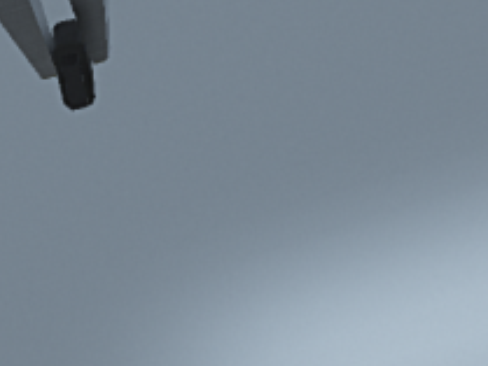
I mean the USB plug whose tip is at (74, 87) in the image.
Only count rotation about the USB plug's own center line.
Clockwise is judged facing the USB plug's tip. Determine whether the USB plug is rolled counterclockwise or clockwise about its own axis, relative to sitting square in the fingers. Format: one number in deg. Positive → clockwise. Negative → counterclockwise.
7
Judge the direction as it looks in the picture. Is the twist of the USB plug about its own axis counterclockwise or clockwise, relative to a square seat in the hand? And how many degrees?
Clockwise, 7 deg
